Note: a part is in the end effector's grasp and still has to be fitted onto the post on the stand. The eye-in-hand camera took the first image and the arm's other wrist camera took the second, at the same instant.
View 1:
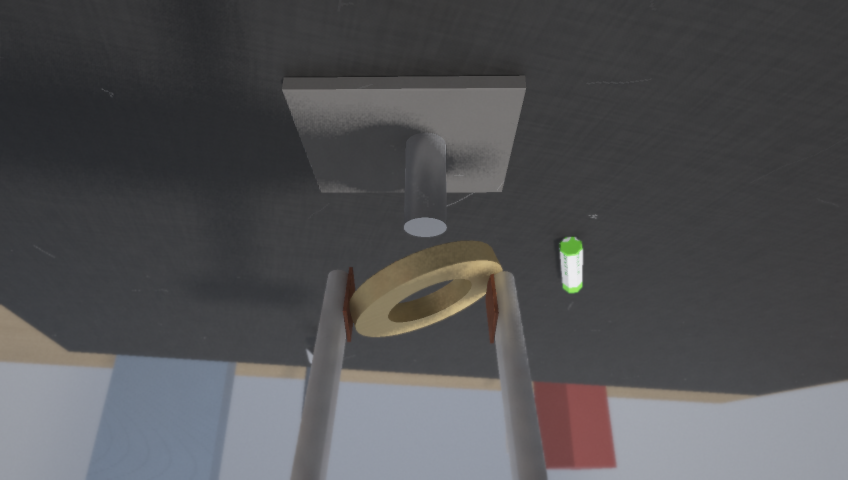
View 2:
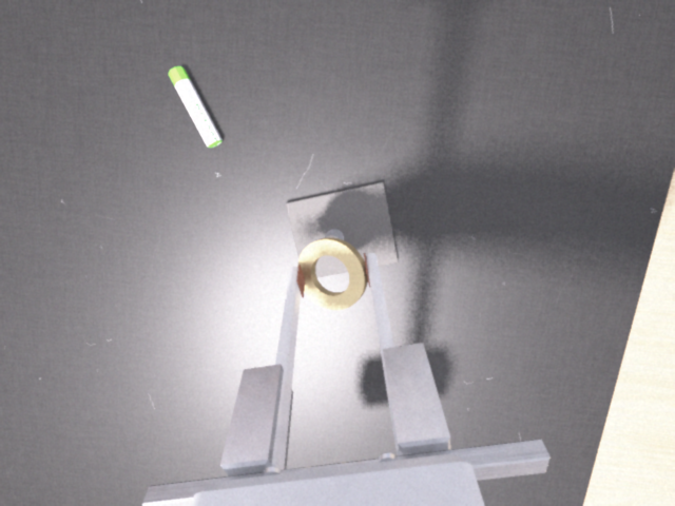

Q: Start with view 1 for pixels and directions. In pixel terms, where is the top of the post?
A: (425, 227)
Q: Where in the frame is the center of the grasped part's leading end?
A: (422, 282)
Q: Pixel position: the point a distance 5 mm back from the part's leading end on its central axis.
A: (428, 298)
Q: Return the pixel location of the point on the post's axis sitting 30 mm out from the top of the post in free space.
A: (424, 319)
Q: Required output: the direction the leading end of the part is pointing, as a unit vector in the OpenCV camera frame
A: [-0.36, -0.84, 0.40]
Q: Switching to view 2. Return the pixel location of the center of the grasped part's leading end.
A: (334, 272)
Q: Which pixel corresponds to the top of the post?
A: (331, 246)
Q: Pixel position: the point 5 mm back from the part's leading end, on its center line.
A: (330, 275)
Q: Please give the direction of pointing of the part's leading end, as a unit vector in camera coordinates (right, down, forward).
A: [0.41, -0.27, 0.87]
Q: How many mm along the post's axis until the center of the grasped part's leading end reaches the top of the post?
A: 22.8 mm
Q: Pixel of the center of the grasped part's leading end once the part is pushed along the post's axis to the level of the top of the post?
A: (336, 263)
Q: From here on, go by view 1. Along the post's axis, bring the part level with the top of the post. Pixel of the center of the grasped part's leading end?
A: (422, 209)
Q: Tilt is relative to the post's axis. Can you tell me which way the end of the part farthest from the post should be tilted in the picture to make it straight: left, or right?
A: Left
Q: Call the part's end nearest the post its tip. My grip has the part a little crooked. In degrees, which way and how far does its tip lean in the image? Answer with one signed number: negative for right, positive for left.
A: 22°
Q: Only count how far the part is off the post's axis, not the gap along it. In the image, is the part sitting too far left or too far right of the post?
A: Left
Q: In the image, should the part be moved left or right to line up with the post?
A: Right
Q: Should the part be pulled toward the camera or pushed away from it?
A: pushed
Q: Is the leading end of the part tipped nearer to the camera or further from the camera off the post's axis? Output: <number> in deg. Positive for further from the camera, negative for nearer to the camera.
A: +1
